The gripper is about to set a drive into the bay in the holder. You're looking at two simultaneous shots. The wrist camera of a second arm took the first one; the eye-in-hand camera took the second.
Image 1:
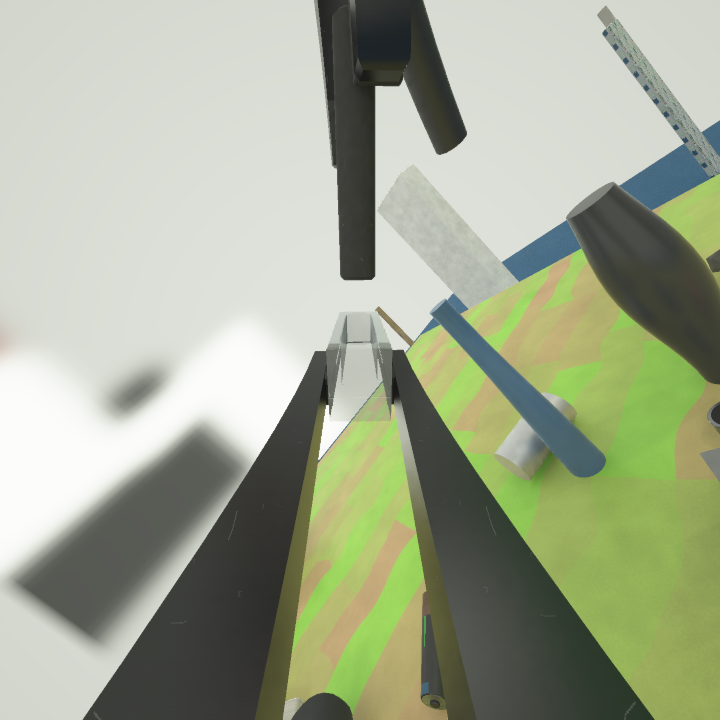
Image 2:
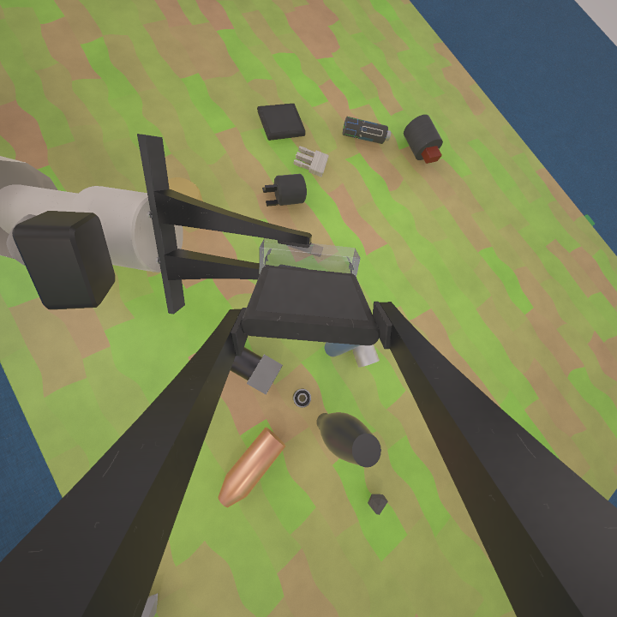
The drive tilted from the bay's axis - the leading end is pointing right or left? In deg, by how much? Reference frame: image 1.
0.0°
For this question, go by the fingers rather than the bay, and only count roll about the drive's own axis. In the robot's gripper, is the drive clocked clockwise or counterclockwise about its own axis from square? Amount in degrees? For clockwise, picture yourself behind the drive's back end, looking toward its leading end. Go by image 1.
clockwise, 8.9°
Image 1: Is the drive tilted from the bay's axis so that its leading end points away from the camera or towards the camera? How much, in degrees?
towards, 0.2°
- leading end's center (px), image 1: [357, 276]
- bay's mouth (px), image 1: [358, 324]
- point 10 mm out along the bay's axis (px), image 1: [358, 298]
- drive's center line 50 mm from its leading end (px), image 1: [355, 117]
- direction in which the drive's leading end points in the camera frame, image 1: [0.02, 0.95, 0.30]
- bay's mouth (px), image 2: [308, 266]
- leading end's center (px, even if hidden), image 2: [309, 276]
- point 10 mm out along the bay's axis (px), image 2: [309, 271]
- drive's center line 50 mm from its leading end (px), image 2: [310, 319]
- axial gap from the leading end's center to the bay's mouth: 18.3 mm
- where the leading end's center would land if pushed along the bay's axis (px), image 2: [309, 266]
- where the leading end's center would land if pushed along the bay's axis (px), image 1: [358, 324]
